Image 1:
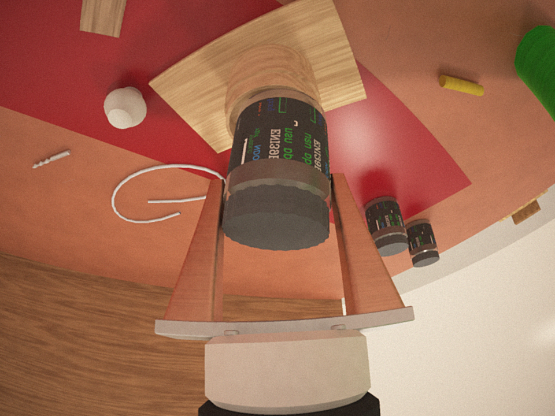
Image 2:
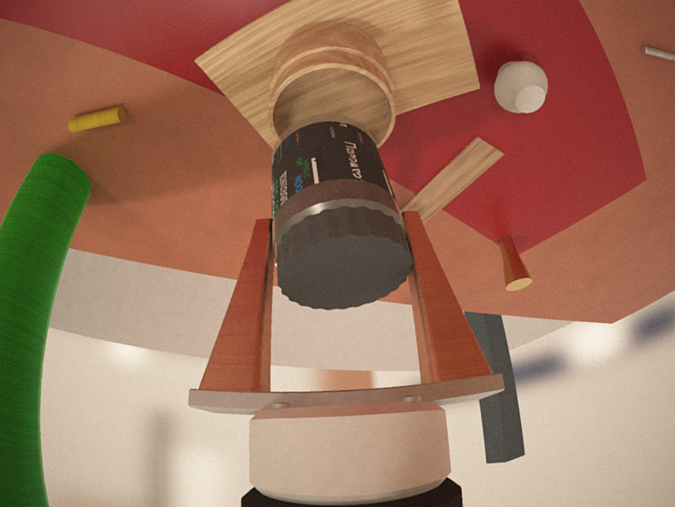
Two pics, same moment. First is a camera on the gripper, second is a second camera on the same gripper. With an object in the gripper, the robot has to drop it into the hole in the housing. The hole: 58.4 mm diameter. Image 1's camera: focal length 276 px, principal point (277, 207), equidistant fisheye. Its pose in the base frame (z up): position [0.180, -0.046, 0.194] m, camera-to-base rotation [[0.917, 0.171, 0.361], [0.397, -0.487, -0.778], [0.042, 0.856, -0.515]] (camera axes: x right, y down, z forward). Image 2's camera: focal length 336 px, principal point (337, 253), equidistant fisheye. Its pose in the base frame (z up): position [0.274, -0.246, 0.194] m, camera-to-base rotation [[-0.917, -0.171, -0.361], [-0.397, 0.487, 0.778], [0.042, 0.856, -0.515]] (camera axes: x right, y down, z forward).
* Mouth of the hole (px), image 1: (273, 124)
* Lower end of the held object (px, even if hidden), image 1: (282, 120)
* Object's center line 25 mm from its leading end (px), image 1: (280, 153)
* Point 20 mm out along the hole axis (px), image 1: (275, 146)
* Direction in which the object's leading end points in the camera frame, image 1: [0.05, -0.90, 0.44]
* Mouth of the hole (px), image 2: (332, 119)
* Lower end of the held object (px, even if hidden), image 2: (324, 156)
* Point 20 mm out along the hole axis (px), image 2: (333, 145)
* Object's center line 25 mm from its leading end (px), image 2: (330, 190)
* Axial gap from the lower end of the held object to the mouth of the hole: 11.9 mm
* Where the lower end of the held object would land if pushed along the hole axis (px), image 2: (323, 141)
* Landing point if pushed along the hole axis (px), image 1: (281, 107)
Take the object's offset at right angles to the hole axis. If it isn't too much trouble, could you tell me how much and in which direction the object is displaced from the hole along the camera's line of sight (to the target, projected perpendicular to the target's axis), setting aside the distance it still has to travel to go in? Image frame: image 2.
13.8 mm away from the camera
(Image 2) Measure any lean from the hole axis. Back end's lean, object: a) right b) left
a
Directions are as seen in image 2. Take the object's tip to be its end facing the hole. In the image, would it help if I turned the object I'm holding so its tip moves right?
Yes
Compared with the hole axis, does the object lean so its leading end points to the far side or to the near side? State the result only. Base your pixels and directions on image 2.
Far side
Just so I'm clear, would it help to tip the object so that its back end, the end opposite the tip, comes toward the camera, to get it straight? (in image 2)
No
